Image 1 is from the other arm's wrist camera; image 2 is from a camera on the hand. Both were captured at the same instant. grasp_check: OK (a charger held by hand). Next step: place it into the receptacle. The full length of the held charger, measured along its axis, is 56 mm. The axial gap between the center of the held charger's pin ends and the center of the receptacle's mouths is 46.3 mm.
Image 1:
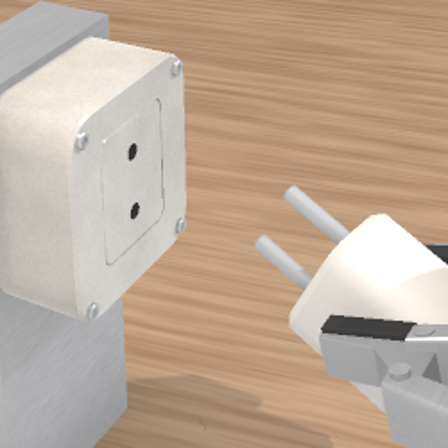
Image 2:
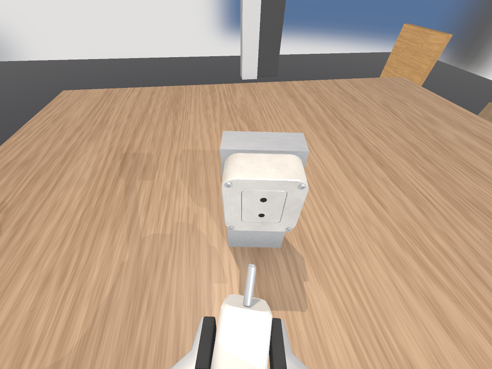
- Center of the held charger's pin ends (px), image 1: (273, 215)
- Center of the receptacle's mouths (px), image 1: (133, 182)
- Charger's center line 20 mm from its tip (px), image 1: (334, 269)
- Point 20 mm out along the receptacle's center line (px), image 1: (196, 199)
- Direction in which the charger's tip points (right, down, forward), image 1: [-0.71, -0.61, 0.36]
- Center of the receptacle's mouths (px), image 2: (262, 208)
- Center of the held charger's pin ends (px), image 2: (252, 265)
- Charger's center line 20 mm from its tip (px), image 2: (247, 304)
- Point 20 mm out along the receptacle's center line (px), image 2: (263, 231)
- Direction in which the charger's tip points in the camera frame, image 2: [0.15, -0.94, 0.31]
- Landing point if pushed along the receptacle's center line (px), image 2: (251, 201)
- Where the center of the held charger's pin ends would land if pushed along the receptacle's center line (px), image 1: (116, 172)
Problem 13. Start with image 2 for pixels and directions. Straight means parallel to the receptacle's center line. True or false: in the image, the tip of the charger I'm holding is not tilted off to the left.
True
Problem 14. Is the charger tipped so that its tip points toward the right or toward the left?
Its tip points toward the right.
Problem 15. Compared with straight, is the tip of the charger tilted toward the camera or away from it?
The tip is tilted 25° toward the camera.
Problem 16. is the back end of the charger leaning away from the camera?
yes
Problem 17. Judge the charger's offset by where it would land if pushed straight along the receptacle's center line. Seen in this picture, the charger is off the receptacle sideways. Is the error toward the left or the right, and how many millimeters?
Toward the left, 7.6 mm
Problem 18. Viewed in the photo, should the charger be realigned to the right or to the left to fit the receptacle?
Right
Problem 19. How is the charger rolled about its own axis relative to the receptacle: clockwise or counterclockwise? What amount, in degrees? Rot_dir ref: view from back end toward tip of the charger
0 degrees
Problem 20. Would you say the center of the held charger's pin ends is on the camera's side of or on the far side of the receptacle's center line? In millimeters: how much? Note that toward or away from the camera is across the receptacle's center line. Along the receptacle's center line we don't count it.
7.9 mm to the camera's side
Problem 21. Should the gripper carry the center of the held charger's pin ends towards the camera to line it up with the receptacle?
No
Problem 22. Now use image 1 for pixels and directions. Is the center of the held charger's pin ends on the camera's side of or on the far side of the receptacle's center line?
Camera's side
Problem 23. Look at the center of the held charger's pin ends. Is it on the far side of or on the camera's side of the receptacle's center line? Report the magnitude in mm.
10.9 mm to the camera's side
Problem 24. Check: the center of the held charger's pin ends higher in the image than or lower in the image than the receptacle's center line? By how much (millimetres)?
1.3 mm higher
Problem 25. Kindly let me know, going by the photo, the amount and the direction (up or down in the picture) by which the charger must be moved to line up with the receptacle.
Down, 1.3 mm
